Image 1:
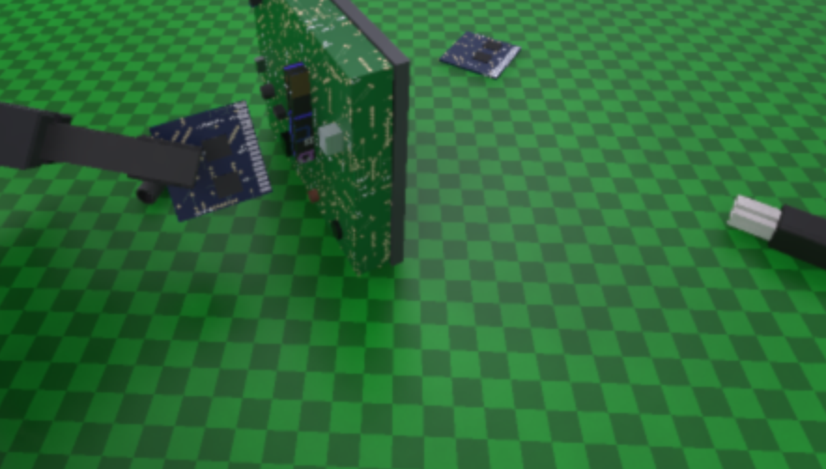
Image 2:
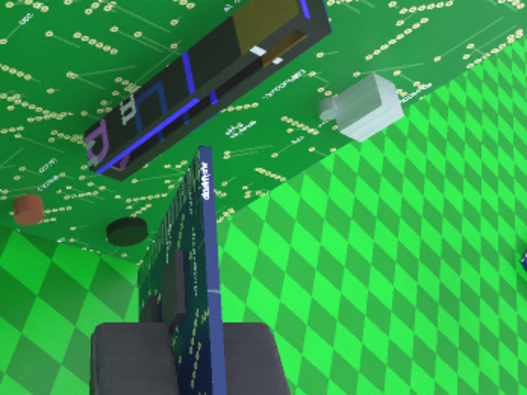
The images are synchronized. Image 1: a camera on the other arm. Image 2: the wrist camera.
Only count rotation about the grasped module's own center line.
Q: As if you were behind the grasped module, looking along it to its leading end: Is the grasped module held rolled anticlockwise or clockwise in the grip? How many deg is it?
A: Clockwise, 8 deg

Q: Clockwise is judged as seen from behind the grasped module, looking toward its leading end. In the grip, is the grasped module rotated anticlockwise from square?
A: No
